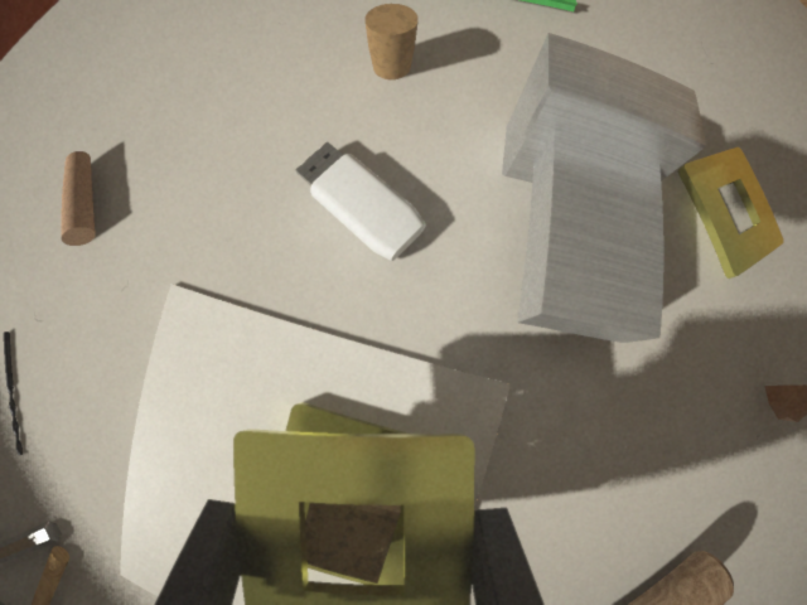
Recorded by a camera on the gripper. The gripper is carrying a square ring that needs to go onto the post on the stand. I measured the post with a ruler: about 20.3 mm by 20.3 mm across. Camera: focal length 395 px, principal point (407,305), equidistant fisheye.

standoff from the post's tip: 0.4 cm

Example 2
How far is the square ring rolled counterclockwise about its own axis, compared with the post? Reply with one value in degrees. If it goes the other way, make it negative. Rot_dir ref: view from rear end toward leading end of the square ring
16

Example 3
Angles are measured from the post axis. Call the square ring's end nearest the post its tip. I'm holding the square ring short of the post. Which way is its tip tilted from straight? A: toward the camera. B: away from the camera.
B
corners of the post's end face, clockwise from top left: (316,496), (393,518), (373,581), (300,560)
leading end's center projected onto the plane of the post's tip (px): (356,535)
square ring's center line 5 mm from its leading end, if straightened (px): (351,552)
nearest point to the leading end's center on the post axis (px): (343,548)
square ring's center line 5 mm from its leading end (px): (351,551)
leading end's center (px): (354,542)
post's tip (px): (345,541)
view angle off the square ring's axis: 23°
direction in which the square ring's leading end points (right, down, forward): [-0.03, 0.22, 0.98]
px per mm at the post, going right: 4.4
